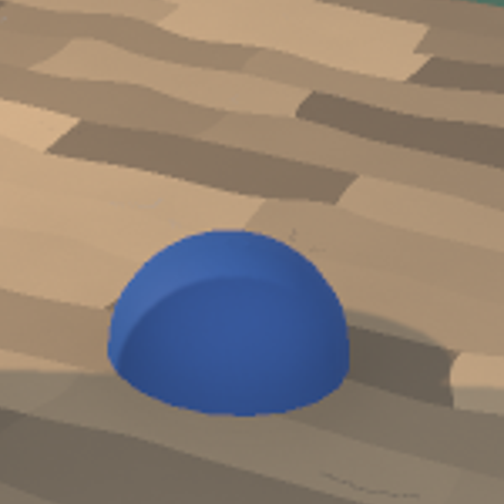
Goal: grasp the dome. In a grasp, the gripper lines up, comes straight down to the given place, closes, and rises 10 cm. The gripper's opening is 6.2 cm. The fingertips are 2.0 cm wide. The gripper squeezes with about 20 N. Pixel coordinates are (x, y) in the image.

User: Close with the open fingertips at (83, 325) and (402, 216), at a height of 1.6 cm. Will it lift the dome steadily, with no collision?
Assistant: No
